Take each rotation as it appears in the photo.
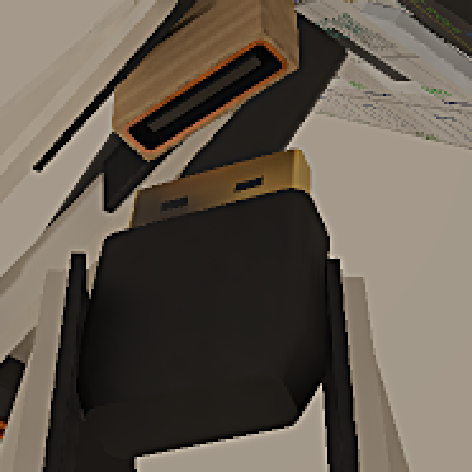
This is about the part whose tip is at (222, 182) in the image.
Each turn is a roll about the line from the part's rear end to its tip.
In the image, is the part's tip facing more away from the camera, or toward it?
away
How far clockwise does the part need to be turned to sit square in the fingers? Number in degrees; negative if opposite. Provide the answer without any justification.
23.4
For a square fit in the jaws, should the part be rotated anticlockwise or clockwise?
clockwise
